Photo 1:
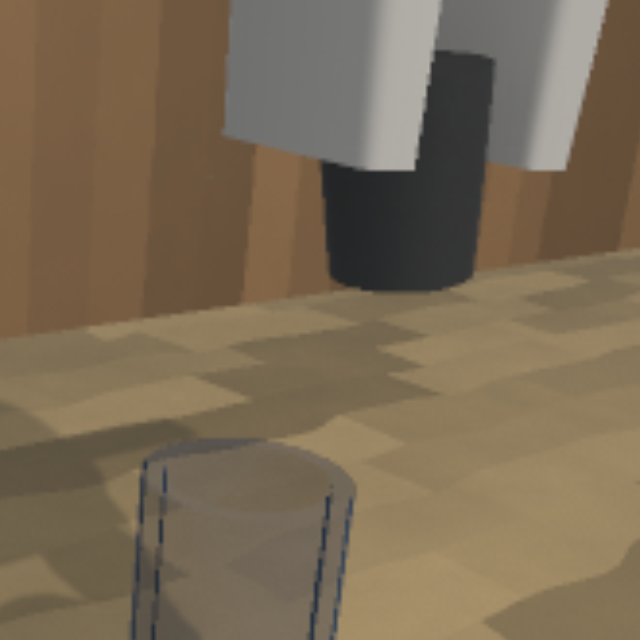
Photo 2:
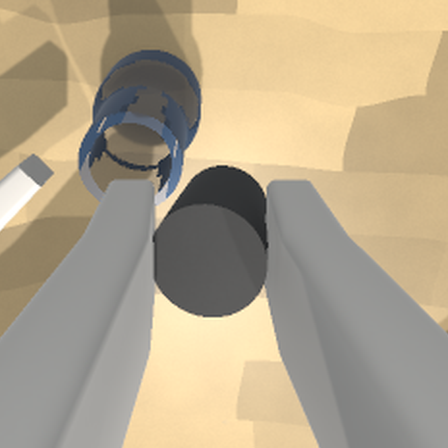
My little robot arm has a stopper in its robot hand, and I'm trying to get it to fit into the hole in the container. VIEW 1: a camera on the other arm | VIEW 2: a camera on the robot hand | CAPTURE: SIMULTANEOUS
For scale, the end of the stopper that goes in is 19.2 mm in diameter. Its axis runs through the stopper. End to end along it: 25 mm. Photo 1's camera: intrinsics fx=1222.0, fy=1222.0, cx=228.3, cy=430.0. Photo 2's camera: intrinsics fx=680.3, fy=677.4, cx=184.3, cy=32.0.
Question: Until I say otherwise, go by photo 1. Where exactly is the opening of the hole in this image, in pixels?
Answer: (248, 476)
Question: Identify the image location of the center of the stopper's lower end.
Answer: (400, 270)
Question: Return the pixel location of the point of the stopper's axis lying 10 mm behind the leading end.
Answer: (402, 190)
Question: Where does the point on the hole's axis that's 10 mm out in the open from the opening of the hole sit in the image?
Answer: (256, 396)
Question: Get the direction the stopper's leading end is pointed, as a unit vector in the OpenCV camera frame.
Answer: [0.04, 0.91, 0.42]
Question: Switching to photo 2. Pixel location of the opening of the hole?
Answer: (130, 162)
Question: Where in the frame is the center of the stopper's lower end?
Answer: (224, 206)
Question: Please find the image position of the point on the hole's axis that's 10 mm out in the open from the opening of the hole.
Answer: (125, 178)
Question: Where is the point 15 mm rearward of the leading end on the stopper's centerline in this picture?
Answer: (214, 237)
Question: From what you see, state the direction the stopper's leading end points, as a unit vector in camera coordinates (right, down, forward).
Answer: [0.18, -0.13, 0.98]
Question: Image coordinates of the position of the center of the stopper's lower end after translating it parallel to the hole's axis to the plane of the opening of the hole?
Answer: (222, 167)
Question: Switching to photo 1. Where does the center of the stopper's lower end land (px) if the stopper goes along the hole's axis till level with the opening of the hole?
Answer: (376, 443)
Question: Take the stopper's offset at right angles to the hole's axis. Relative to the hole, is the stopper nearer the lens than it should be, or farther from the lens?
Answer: Farther
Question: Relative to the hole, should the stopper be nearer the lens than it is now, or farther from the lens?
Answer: Nearer
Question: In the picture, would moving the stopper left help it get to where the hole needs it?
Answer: Yes
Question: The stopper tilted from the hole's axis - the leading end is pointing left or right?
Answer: Right
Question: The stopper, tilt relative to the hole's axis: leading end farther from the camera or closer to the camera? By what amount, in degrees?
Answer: 5° farther
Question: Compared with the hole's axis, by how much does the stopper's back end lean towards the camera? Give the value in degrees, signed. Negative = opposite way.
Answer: +5
